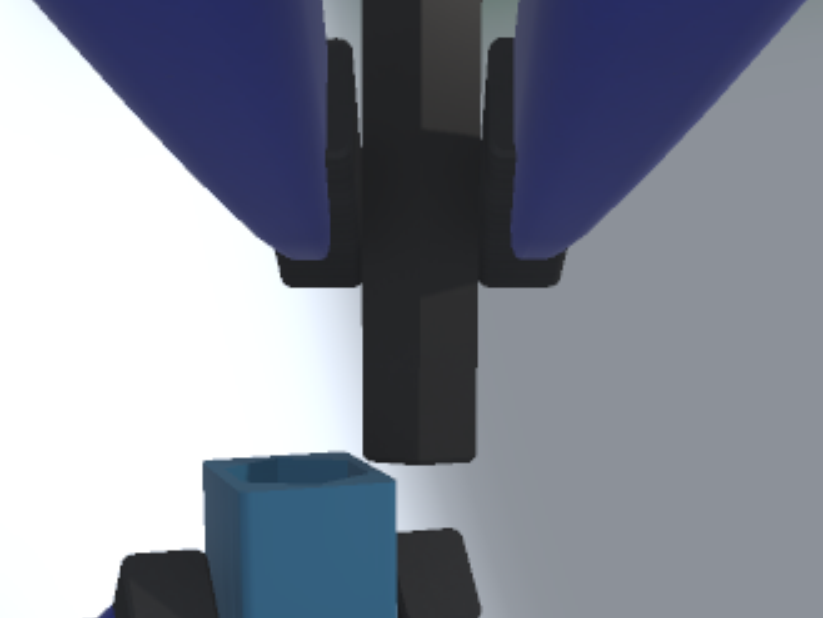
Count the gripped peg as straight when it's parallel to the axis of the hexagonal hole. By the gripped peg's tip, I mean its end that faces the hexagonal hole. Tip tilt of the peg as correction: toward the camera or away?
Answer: As correction, the tip should be tilted 3° away from the camera.
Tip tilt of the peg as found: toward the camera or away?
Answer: As found, the tip is tilted 3° toward the camera.
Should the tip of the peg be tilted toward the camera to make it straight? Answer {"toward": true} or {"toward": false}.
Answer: {"toward": false}
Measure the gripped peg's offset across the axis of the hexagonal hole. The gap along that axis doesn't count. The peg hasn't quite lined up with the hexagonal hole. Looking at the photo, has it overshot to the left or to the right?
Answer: It has overshot to the right.
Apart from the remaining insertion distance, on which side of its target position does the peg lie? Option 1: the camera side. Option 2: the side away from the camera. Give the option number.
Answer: 2
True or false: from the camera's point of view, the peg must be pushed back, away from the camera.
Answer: False
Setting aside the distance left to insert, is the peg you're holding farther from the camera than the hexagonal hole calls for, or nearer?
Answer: Farther
